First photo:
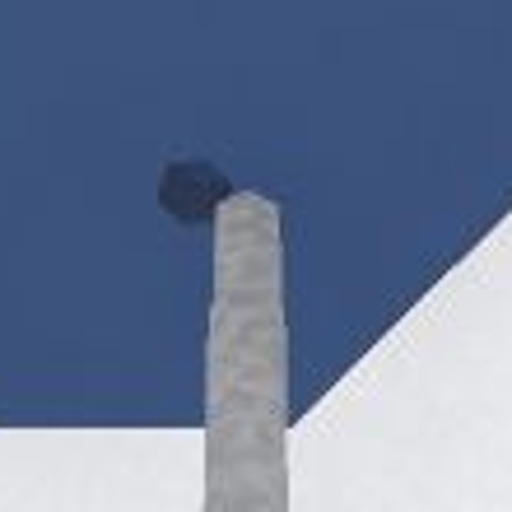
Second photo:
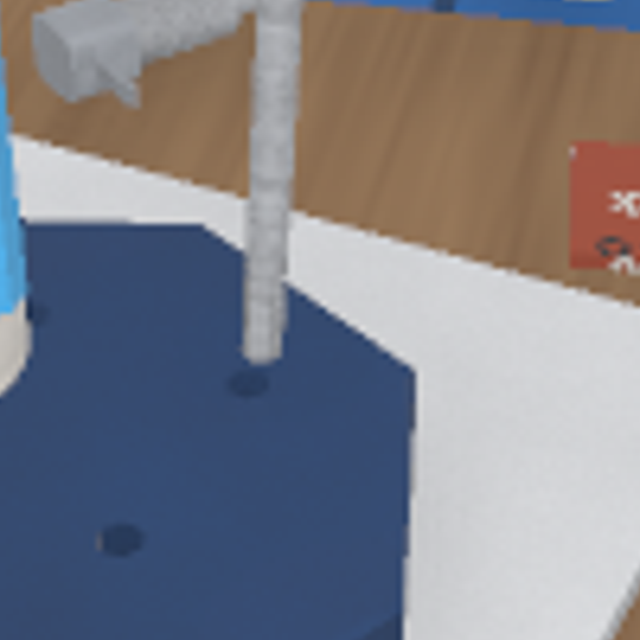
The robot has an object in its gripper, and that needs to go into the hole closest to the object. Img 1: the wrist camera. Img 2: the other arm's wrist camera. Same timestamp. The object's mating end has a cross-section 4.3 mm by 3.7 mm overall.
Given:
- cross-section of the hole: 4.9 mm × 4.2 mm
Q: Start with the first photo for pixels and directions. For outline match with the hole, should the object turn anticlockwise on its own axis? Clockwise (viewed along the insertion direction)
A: no
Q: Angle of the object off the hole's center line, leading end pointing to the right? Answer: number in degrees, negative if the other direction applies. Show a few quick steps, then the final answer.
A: Leading end at (247, 218)
20 mm back along its center line: (246, 431)
If it were straight, that would be at (190, 414)
The difference has a component of 58.0 px to the right
At about 19.07 px/mm, that's 58.0 / 19.07 = 3.0 mm
Its rear end leans asin(3.0 / 20) = 9° that way, so its leading end points to the left
Answer: -9
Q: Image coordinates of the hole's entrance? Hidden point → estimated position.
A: (194, 192)
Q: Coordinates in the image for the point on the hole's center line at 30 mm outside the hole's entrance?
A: (92, 499)
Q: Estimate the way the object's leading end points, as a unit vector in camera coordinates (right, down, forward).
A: [0.01, -0.33, 0.94]
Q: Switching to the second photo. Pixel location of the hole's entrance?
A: (248, 383)
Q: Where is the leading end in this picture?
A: (261, 353)
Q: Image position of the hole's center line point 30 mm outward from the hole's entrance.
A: (238, 134)
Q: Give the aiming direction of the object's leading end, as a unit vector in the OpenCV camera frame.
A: [-0.04, 0.87, 0.50]
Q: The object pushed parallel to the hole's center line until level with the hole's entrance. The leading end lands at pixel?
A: (261, 363)
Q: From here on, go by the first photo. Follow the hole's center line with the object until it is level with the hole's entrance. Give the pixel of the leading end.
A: (250, 207)
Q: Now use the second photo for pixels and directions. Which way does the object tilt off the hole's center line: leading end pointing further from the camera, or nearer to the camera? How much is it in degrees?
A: 8° nearer
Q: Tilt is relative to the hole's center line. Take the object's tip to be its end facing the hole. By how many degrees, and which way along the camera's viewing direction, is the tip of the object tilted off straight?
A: 8° toward the camera
